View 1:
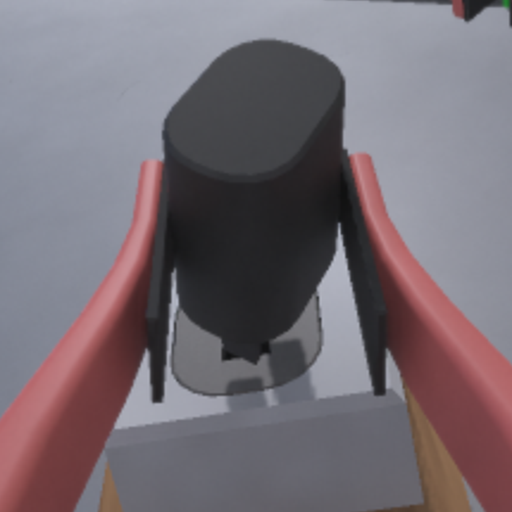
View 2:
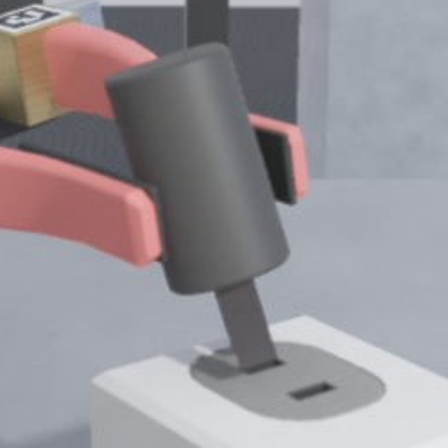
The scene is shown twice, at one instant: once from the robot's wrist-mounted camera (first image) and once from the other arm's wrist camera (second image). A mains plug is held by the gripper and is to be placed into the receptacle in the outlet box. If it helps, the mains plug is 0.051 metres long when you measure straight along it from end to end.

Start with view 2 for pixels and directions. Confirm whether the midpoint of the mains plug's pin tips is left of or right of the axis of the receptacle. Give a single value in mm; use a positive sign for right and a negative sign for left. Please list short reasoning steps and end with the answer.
Leading end at [255, 355], receptacle at [286, 378]
Gap along the axis ≈ 3.2 mm
Pushed straight in, it lands at [254, 373]
Its miss has a component of 31.7 px left
Scale that way ≈ 6.05 px/mm
Offset = 31.7 / 6.05 = 5.2 mm
So: -5.2

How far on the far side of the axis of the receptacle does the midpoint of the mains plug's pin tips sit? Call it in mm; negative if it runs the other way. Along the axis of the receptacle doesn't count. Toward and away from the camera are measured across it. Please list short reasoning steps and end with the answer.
View 2: leading end at [255, 355], receptacle at [286, 378]
View 1: leading end at [259, 325], receptacle at [246, 325]
Let g be the gap along the axis, d the offset away from view 2's camera, and s the offset to the right in view 2
s ≈ -5.2 mm
In view 2 it looks 3.6 mm out along the axis: 0.92 g + 0.4 d = 3.6
In view 1 it looks -0.5 mm out along the axis: 0.79 g - 0.4 d + 0.46 s = -0.5
Solving: g = 3.2 mm, d = 1.6 mm
So: 1.6

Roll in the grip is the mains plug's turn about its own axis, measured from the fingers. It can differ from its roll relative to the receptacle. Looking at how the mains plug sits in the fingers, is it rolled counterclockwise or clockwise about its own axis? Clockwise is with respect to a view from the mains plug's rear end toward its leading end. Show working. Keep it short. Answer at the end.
Across its leading end, its midline runs from [236, 361] to [273, 349]
Square in the fingers, that would run from [240, 362] to [269, 348]
So it's rolled about 31° clockwise
So: clockwise

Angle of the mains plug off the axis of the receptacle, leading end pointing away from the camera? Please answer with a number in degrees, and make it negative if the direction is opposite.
-7

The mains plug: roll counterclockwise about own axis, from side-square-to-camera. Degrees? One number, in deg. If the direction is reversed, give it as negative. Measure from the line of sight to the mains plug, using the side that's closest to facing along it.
2

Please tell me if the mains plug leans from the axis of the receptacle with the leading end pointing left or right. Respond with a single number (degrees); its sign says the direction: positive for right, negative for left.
18

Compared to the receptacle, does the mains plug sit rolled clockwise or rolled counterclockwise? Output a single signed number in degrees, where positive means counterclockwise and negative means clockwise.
-31

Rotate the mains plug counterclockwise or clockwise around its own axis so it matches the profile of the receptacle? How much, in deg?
counterclockwise, 31°
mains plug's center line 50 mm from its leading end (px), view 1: [256, 105]
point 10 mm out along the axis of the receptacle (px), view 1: [234, 277]
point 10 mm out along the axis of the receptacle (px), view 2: [287, 321]
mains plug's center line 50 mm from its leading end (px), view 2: [164, 66]
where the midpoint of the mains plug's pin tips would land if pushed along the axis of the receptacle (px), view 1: [263, 340]
